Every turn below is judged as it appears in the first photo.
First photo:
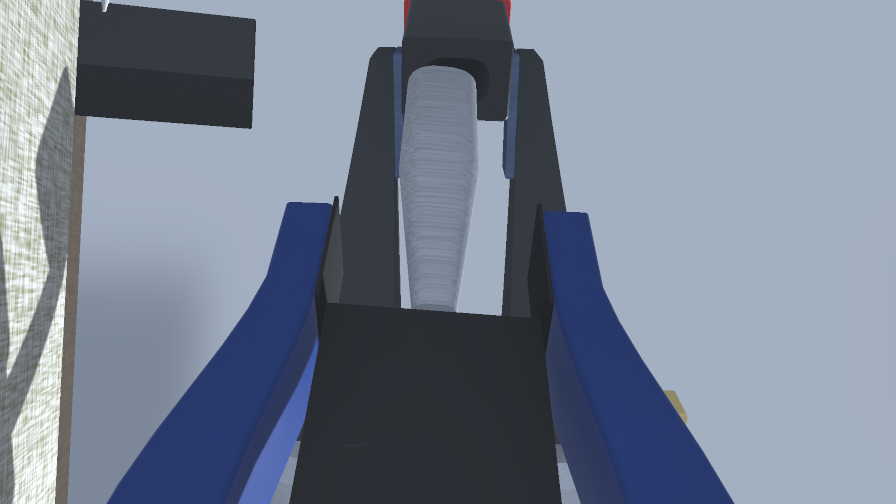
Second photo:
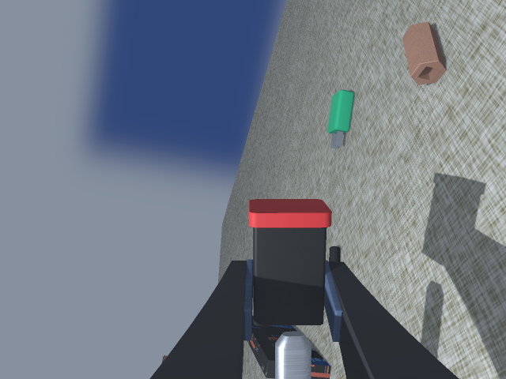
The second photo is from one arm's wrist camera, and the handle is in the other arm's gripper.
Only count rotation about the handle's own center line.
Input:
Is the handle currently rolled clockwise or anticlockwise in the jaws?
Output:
Clockwise
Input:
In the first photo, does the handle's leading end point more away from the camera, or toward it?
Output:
Away
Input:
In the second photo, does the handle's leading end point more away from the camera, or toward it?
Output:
Toward
